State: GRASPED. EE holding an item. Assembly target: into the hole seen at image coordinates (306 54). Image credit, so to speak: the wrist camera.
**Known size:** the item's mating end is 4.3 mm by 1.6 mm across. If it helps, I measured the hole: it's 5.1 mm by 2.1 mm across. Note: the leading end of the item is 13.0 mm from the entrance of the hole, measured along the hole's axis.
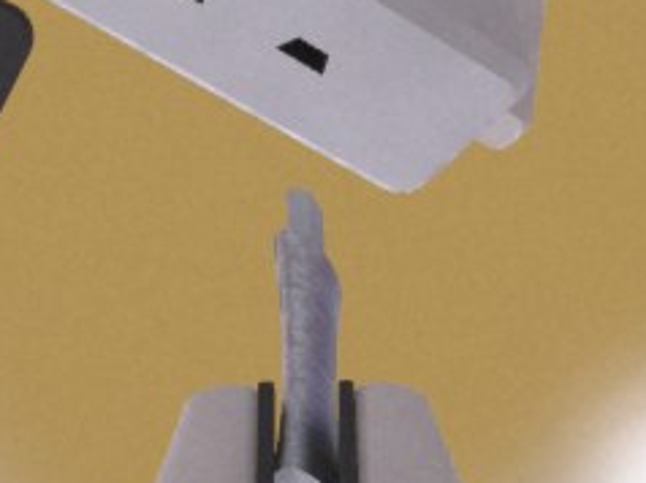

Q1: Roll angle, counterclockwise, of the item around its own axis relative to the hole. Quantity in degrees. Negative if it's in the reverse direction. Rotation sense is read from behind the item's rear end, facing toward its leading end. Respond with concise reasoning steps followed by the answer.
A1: Across its leading end, its midline runs from (297, 206) to (316, 200)
Matched to the hole, that would run from (300, 209) to (313, 197)
So it's rolled about 30° clockwise
=> -30
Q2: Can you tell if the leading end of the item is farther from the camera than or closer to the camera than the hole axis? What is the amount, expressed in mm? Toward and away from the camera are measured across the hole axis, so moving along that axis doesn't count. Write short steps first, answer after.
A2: Leading end at (306, 203), hole at (306, 54)
Gap along the axis ≈ 13.0 mm
Pushed straight in, it lands at (305, 98)
Its miss has a component of 44.1 px farther from the camera
Scale that way ≈ 9.14 px/mm
Offset = 44.1 / 9.14 = 4.8 mm
=> 4.8 mm farther
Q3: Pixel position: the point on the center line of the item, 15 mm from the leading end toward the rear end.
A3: (309, 348)
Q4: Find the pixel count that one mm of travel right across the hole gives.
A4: 12.0
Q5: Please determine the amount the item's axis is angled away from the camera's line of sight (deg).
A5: 44
